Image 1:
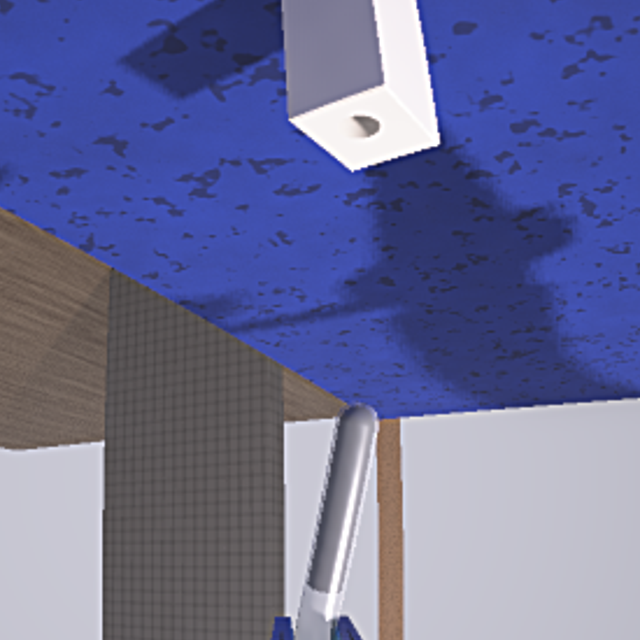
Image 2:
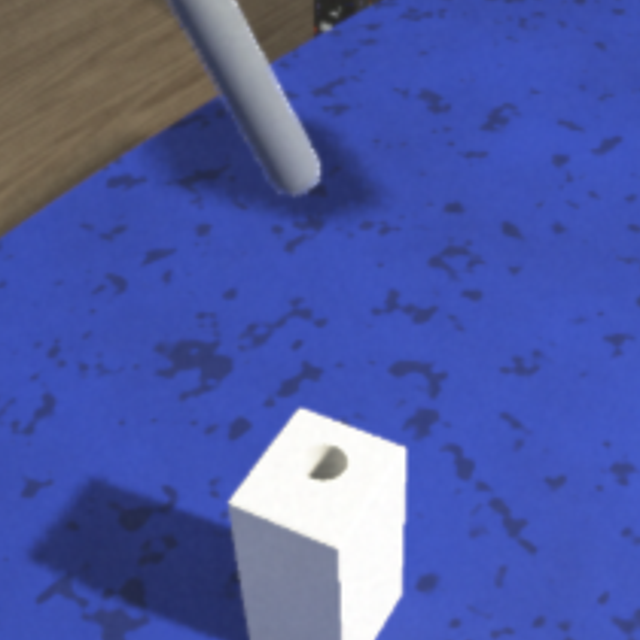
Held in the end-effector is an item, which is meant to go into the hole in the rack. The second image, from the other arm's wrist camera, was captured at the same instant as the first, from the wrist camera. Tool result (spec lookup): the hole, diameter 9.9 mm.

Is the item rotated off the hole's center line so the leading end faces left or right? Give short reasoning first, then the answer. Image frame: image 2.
Leading end at (303, 189)
30 mm back along its center line: (221, 39)
If it were straight, that would be at (297, 25)
The difference has a component of 77.2 px left
At about 6.96 px/mm, that's 77.2 / 6.96 = 11.1 mm
Its tail end leans asin(11.1 / 30) = 22° that way, so its leading end points right
Final answer: Right
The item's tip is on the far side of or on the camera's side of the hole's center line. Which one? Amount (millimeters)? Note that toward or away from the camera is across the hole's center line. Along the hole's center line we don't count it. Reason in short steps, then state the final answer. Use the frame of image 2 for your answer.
Image 2: leading end at (303, 189), hole at (323, 462)
Image 1: leading end at (361, 402), hole at (359, 127)
Let g be the gap along the axis, d the offset away from image 2's camera, and s the offset to the right in image 2
s ≈ -1.5 mm
In image 2 it looks 43.8 mm out along the axis: 0.65 g + 0.76 d = 43.8
In image 1 it looks 53.1 mm out along the axis: 0.83 g - 0.3 d - 0.47 s = 53.1
Solving: g = 64.1 mm, d = 2.8 mm
Final answer: Far side, 2.8 mm
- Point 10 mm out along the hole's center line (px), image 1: (362, 164)
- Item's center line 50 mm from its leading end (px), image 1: (314, 632)
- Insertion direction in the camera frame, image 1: [0.00, -0.99, 0.12]
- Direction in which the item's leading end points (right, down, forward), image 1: [0.15, -0.96, -0.22]
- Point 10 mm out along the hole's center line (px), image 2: (322, 428)
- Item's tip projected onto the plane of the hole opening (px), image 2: (315, 451)
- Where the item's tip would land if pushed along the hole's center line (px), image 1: (344, 127)
